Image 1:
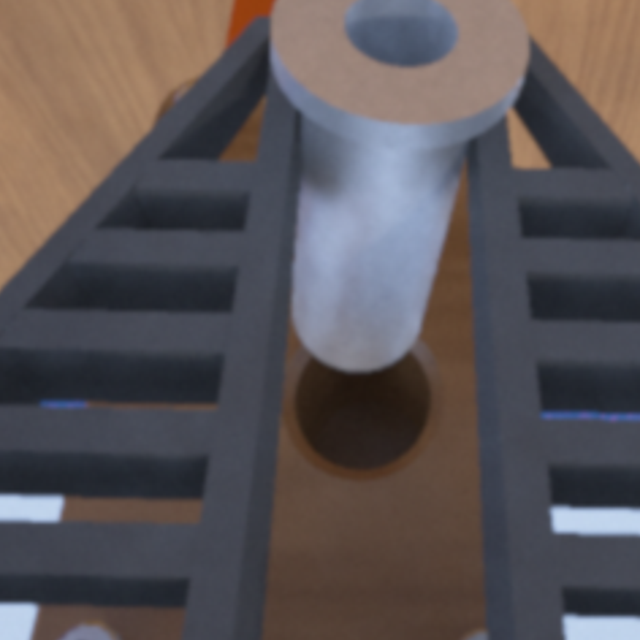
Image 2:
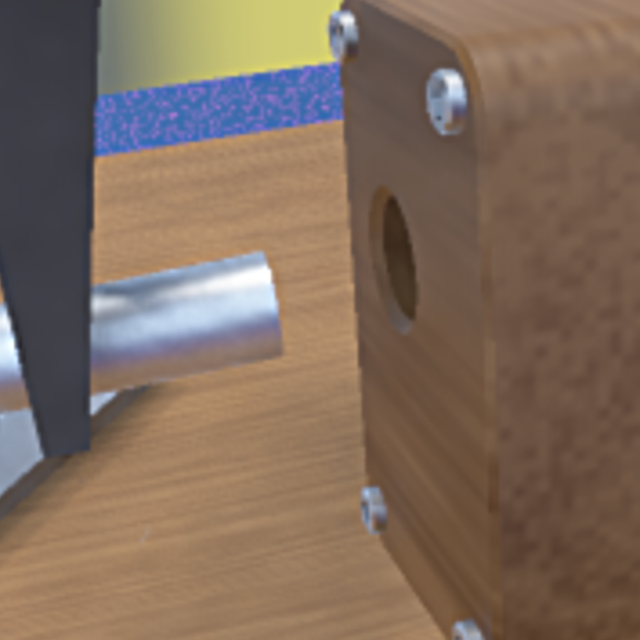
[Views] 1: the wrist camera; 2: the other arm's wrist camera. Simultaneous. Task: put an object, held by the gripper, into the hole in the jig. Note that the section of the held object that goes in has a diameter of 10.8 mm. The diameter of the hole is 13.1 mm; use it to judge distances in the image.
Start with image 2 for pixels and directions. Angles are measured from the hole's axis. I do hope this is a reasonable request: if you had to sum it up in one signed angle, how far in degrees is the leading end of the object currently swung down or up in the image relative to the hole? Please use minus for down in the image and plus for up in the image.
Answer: +2°

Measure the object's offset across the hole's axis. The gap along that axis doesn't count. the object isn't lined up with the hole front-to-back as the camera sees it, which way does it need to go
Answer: forward, toward the camera

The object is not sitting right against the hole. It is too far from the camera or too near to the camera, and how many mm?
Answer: Too far from the camera, by 0.9 mm.

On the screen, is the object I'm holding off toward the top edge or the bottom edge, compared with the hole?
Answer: bottom

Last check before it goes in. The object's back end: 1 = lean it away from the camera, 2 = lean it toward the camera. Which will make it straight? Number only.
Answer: 2
